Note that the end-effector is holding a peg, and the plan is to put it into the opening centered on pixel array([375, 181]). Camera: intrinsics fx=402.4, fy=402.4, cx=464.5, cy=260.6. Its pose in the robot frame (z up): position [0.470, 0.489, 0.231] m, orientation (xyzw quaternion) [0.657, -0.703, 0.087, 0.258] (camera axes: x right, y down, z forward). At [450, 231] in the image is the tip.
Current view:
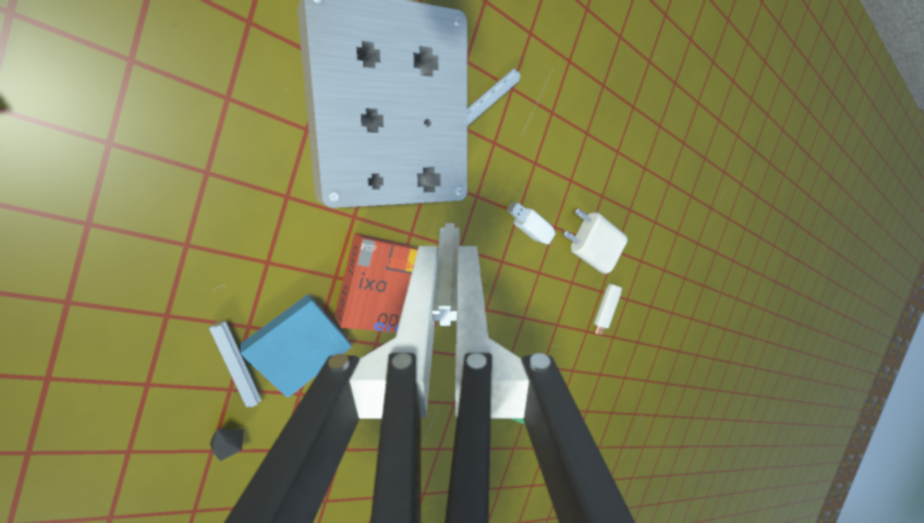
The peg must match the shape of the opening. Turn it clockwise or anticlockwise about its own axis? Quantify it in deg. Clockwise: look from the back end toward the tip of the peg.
Clockwise, 5 degrees
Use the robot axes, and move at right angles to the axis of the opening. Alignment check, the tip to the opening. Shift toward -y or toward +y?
+y
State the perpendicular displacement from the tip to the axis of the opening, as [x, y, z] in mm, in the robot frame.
[17.1, 11.0, 0.0]
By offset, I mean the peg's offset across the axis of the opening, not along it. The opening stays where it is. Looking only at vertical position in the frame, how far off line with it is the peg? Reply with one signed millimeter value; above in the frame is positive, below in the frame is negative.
-13.0 mm
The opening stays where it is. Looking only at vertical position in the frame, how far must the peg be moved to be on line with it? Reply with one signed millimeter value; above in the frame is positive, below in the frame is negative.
+13.0 mm
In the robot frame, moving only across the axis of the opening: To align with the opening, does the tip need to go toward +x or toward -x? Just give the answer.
+x
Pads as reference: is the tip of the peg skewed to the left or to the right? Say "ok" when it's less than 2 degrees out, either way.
ok
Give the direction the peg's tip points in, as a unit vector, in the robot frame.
[0.36, -0.45, -0.82]
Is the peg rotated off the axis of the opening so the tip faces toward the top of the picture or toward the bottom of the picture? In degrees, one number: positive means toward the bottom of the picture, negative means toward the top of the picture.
-28
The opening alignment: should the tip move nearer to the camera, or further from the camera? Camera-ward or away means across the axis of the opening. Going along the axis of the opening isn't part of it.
Nearer
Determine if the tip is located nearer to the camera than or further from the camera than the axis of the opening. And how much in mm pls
Further, 15.6 mm
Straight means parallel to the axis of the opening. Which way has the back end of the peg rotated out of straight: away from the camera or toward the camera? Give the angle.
Toward the camera, 21°
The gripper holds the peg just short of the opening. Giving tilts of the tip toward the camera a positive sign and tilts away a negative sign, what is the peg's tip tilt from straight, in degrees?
-21°
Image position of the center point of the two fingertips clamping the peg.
[448, 263]
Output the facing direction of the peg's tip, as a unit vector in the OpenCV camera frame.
[0.00, -0.58, 0.82]
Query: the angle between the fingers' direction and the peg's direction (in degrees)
0 degrees
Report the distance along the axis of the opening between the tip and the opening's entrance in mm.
63.8 mm
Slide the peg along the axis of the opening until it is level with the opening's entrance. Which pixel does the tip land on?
[397, 213]
